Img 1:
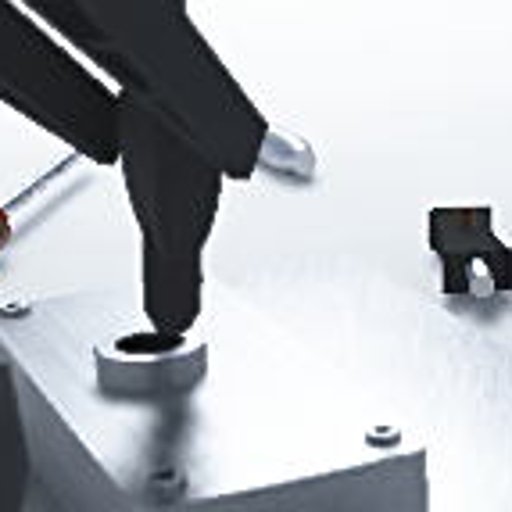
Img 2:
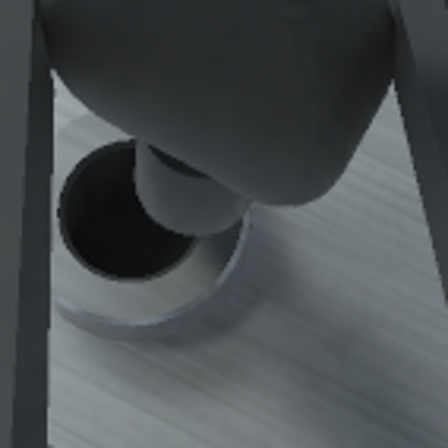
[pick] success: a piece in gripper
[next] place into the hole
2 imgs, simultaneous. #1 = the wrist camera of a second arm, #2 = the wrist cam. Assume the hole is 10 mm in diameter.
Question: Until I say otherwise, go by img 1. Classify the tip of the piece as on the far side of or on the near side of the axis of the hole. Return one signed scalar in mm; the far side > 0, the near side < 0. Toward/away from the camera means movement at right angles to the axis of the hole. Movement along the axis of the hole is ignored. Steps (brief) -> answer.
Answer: Img 1: lower end at [173, 326], hole at [149, 342]
Img 2: lower end at [194, 189], hole at [132, 210]
Let g be the gap along the axis, d the offset away from img 1's camera, and s the offset to the right in img 1
s ≈ 3.7 mm
In img 1 it looks 2.0 mm out along the axis: 0.94 g + 0.33 d = 2.0
In img 2 it looks 0.4 mm out along the axis: 0.31 g + 0.81 d + 0.49 s = 0.4
Solving: g = 3.2 mm, d = -3.0 mm
Answer: -3.0
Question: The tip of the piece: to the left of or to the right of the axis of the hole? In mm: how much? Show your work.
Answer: Lower end at [173, 326], hole at [149, 342]
Gap along the axis ≈ 3.2 mm
Pushed straight in, it lands at [175, 346]
Its miss has a component of 24.6 px right
Scale that way ≈ 6.67 px/mm
Offset = 24.6 / 6.67 = 3.7 mm
Answer: 3.7 mm right
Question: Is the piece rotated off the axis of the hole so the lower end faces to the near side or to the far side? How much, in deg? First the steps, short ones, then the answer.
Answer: Lower end at [173, 326]
20 mm back along its center line: [170, 199]
If it were straight, that would be at [161, 196]
The difference has a component of 2.5 px to the near side
At about 1.77 px/mm, that's 2.5 / 1.77 = 1.4 mm
Its rear end leans asin(1.4 / 20) = 4° that way, so its lower end points to the far side
Answer: 4 deg to the far side
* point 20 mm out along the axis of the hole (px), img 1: [137, 214]
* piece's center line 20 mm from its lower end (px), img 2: [209, 92]
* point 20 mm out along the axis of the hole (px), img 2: [109, 116]
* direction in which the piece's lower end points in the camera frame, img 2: [-0.07, 0.37, 0.93]
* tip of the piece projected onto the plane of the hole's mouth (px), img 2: [196, 202]
